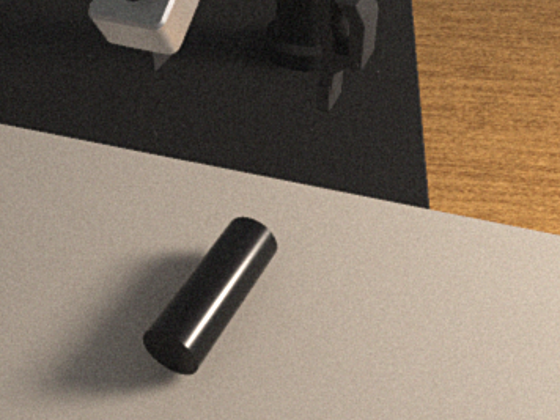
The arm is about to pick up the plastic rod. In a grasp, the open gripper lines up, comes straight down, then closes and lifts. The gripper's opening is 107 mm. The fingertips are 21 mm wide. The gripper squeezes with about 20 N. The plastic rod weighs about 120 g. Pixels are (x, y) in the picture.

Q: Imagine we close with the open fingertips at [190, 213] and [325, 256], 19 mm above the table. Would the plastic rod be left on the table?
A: No
